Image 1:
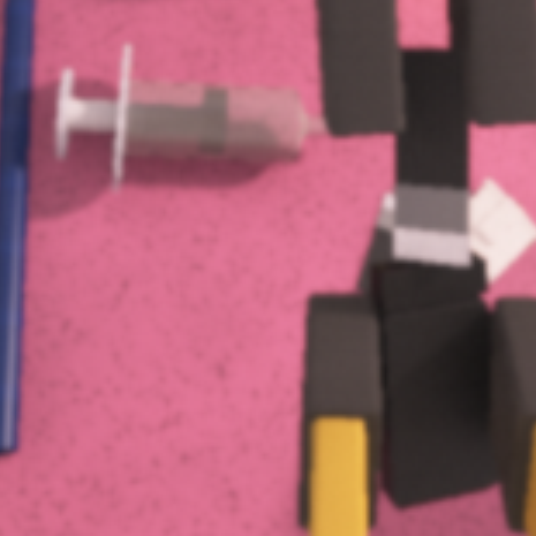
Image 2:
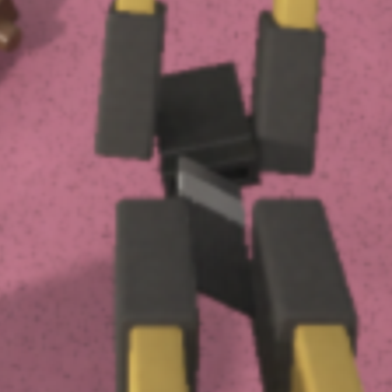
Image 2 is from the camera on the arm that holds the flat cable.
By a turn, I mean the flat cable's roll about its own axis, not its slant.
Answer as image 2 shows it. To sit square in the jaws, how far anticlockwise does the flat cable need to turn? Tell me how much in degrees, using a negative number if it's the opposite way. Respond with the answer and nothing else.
29.4
